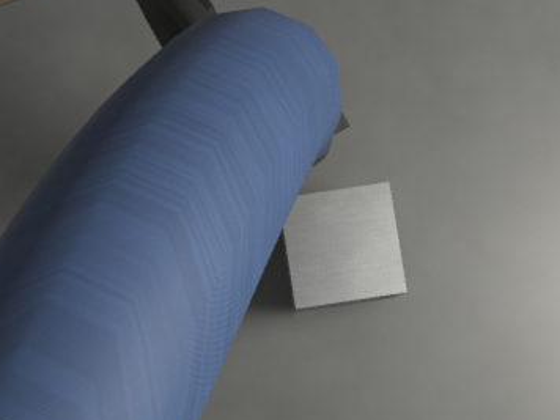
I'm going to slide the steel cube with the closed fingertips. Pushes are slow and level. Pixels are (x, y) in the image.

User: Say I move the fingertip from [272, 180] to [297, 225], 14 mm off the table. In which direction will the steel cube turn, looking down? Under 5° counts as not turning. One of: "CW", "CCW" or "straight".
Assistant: CCW
